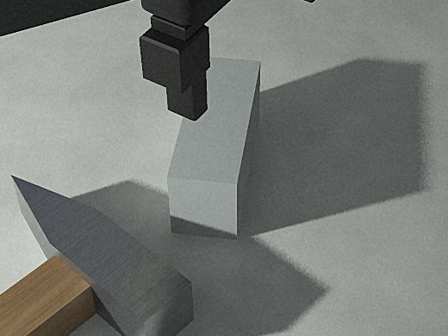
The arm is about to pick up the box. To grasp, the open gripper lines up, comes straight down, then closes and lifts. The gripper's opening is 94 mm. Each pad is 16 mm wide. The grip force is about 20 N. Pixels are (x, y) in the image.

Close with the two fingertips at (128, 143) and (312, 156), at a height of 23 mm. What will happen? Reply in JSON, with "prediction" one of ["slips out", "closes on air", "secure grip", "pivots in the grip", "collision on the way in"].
{"prediction": "secure grip"}
